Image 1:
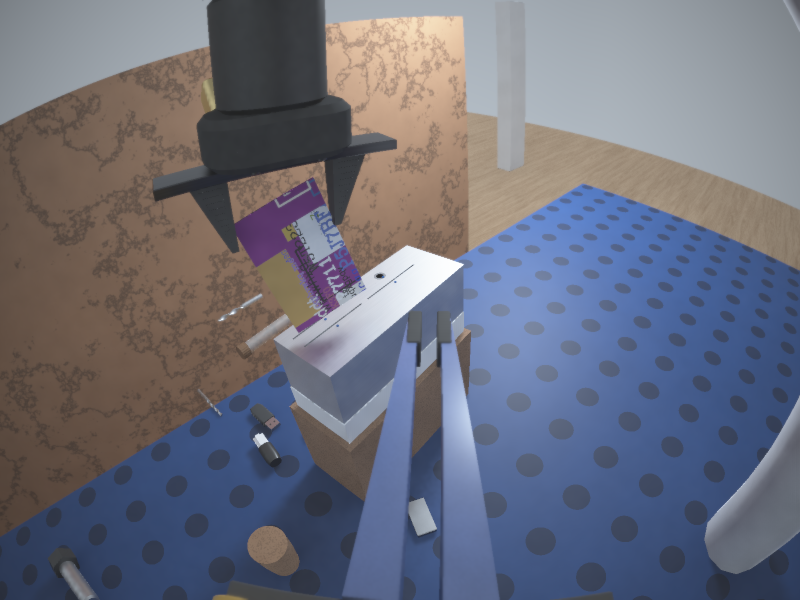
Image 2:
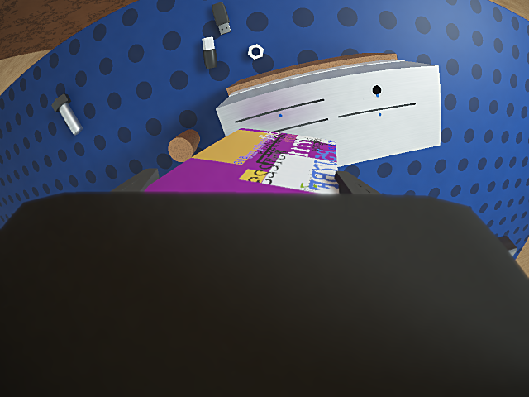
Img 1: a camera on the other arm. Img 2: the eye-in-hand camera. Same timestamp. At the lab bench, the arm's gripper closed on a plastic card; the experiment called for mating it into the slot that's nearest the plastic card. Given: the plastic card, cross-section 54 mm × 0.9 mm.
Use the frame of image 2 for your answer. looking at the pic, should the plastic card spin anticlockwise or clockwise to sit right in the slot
anticlockwise
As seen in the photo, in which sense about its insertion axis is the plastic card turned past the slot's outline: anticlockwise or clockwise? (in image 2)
clockwise
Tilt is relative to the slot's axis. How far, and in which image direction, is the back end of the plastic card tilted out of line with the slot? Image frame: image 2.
12° to the left
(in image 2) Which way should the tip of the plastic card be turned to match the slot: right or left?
Left
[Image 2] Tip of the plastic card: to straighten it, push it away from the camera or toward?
Toward
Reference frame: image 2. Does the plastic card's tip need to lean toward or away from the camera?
It needs to lean toward the camera.
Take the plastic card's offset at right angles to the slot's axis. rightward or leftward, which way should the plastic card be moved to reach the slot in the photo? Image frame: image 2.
leftward
